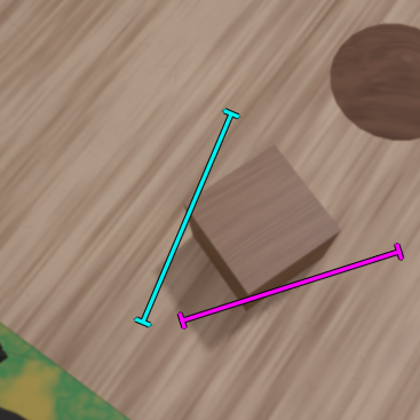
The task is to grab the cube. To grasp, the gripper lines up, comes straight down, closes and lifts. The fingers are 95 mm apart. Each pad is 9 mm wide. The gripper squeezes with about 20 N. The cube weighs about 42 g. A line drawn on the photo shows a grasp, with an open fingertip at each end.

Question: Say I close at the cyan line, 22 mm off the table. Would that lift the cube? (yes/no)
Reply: no
